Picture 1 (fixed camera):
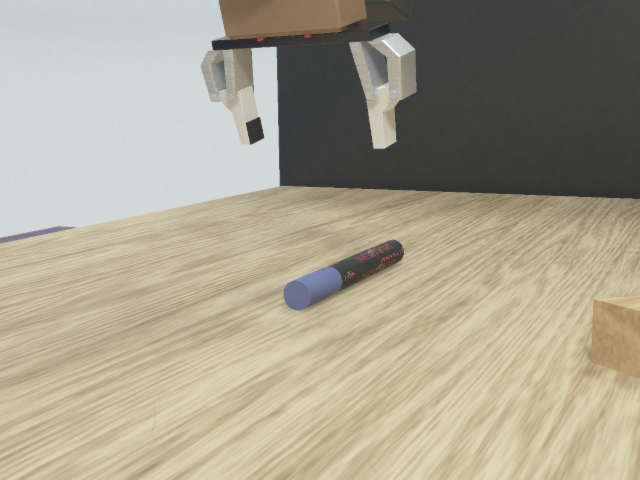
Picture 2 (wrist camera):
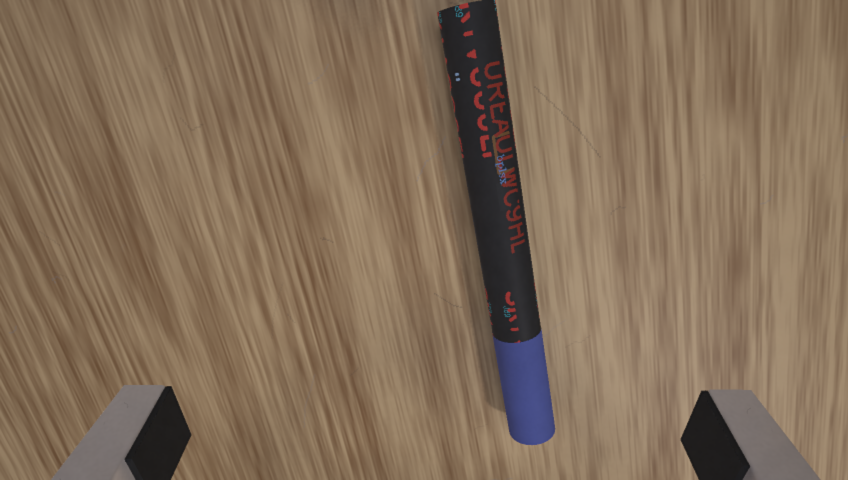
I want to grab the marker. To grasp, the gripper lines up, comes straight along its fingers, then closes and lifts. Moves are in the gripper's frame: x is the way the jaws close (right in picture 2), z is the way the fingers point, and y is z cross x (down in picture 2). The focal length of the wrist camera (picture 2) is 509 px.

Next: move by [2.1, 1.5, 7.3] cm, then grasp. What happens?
It's held firmly, and lifts cleanly.
